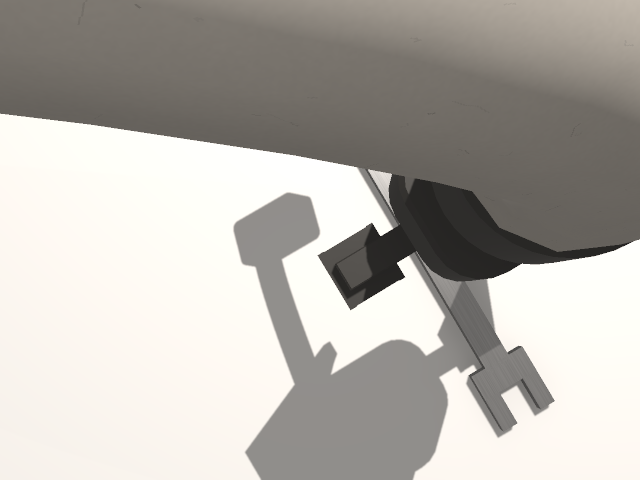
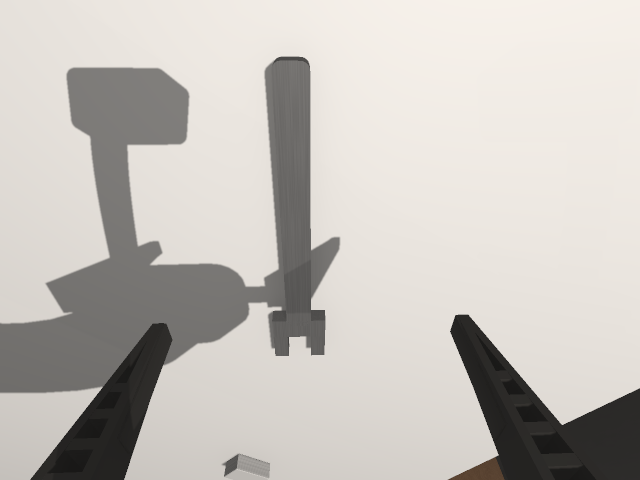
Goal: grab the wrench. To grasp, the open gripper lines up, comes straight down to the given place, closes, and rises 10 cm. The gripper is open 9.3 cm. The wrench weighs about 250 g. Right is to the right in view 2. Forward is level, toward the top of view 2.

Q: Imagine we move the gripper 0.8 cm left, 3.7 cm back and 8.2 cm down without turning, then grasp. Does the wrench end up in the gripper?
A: Yes
